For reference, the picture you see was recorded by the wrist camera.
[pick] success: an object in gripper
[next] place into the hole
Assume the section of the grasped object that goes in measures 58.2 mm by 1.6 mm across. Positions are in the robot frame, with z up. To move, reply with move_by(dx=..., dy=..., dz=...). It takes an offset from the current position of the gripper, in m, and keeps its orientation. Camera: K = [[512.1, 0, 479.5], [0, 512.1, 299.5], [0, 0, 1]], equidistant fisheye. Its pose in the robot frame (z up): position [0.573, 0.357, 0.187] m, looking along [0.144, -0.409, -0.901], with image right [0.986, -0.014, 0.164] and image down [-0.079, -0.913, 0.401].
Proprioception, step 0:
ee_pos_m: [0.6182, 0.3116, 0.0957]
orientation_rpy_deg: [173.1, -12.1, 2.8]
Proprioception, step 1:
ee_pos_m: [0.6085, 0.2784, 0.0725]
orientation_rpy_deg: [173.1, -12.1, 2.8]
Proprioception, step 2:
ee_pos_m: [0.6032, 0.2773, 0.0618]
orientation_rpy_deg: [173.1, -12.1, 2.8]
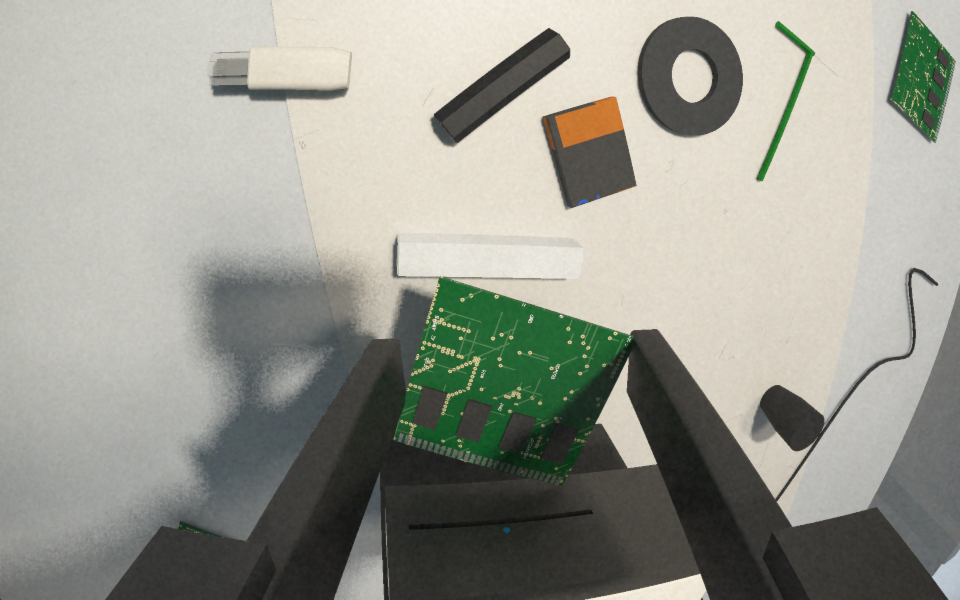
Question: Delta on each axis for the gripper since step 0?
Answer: [-0.0150, -0.0343, -0.0339]
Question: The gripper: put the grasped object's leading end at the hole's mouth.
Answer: move_by(dx=0.0044, dy=-0.0081, dz=0.0193)
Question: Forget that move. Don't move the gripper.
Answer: move_by(dx=0.0000, dy=0.0000, dz=0.0000)
